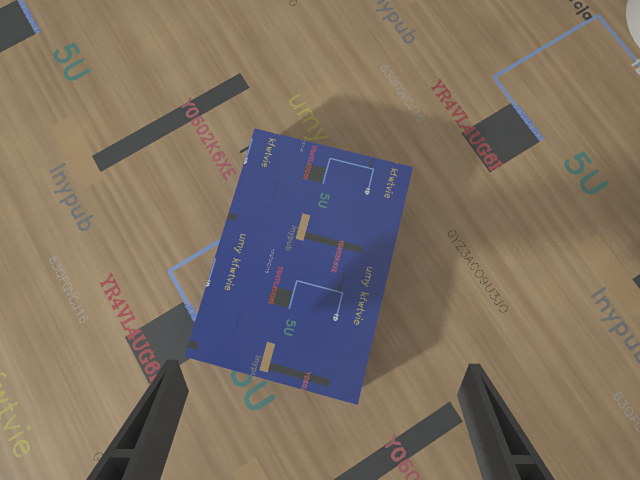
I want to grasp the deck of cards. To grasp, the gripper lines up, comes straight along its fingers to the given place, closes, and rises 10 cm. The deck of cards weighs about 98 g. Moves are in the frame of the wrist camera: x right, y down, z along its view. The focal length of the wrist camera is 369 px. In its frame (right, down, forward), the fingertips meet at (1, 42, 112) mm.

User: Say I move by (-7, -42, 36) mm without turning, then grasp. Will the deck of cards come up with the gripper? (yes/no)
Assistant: yes
